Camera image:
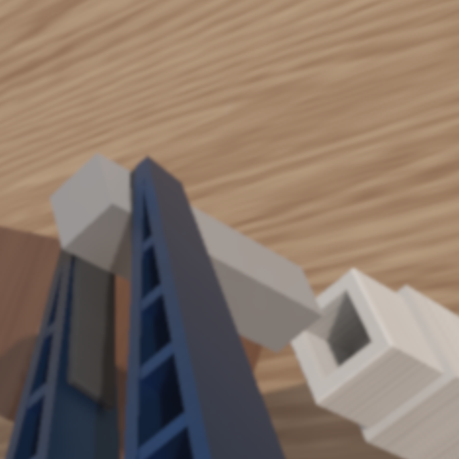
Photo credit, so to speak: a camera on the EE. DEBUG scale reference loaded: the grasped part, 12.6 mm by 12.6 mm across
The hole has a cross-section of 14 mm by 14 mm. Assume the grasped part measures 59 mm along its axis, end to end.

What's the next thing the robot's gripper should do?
It's lined up and straight, so slide it straight in.

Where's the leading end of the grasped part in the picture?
[289, 309]

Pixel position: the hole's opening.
[334, 334]

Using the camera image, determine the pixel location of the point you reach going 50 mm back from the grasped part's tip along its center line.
[116, 218]

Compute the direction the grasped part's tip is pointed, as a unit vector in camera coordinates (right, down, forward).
[0.70, 0.45, 0.55]

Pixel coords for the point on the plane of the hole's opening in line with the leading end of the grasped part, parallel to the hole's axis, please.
[333, 332]

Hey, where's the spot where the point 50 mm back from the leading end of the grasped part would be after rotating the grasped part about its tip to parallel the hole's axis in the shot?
[116, 218]
